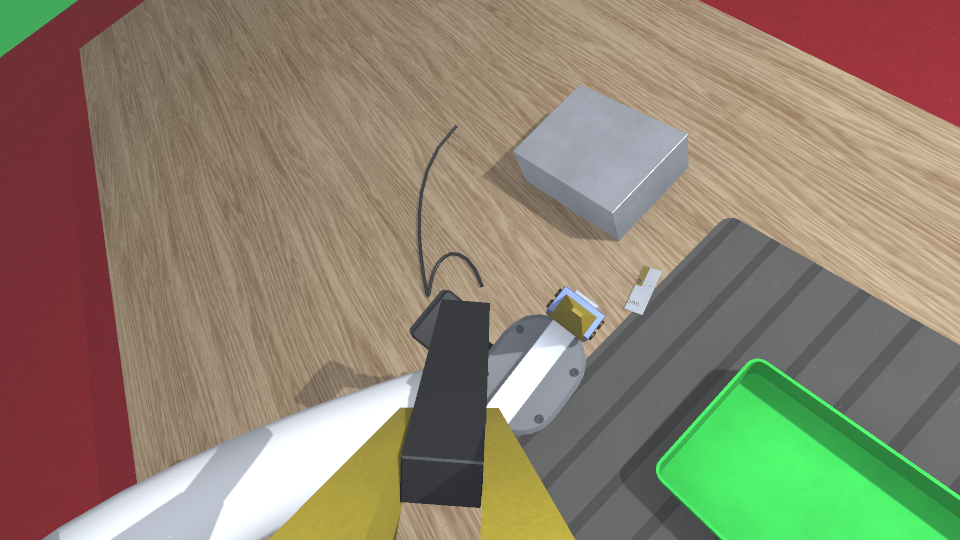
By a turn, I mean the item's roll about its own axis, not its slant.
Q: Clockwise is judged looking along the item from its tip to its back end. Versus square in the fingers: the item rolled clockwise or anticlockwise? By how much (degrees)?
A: 5° anticlockwise
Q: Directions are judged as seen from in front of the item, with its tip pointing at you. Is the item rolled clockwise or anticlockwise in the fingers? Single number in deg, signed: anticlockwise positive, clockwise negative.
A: 5
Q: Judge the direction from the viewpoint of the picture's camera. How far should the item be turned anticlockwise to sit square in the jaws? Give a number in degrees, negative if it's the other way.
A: 5
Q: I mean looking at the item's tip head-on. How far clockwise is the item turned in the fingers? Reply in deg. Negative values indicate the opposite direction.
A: -5
